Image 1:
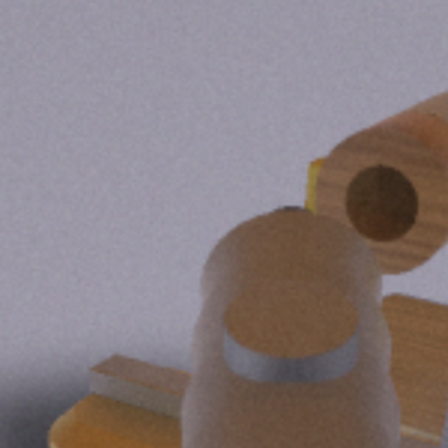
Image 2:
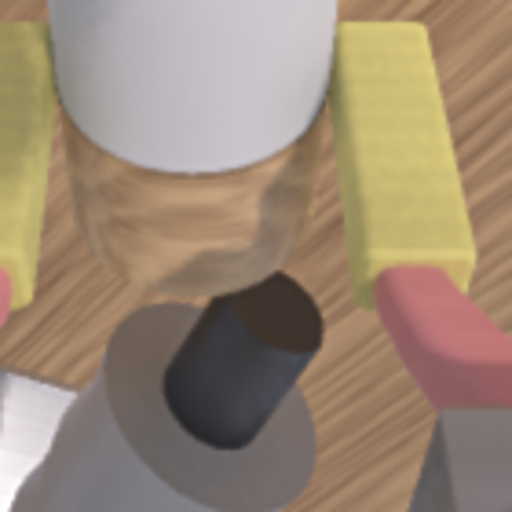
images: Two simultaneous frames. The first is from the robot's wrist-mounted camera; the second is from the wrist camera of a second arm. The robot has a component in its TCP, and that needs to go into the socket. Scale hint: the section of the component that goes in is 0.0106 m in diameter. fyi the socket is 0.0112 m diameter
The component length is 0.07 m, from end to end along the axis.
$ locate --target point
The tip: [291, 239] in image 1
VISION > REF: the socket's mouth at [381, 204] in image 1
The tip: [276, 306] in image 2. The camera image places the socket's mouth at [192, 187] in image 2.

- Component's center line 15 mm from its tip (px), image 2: [204, 409]
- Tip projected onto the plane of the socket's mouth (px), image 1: [331, 214]
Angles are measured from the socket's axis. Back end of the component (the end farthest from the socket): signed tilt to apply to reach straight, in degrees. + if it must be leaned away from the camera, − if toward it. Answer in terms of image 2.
14°
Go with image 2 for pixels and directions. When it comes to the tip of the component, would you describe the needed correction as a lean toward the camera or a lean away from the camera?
Toward
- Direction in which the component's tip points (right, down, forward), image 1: [0.02, -0.65, 0.76]
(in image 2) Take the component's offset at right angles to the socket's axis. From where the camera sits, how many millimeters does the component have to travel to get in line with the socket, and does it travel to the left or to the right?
8 mm, to the left
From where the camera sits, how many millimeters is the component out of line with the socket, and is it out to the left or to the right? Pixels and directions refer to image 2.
8 mm, to the right
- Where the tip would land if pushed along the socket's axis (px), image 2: [283, 215]
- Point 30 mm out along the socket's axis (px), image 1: [291, 265]
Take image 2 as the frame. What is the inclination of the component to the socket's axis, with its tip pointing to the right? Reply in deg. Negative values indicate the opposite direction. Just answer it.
25
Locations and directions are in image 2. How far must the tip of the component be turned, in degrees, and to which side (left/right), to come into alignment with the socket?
25 degrees, left
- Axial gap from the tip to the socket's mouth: 14 mm
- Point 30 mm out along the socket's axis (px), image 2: [193, 372]
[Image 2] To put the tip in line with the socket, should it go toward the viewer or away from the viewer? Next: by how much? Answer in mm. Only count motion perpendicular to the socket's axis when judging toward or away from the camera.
Away, 2 mm
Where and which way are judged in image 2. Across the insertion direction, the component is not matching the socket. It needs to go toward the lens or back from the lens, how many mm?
Back from the lens, 2 mm.
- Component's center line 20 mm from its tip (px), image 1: [291, 322]
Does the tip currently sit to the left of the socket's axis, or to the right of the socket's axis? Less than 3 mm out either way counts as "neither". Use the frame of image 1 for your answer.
Left
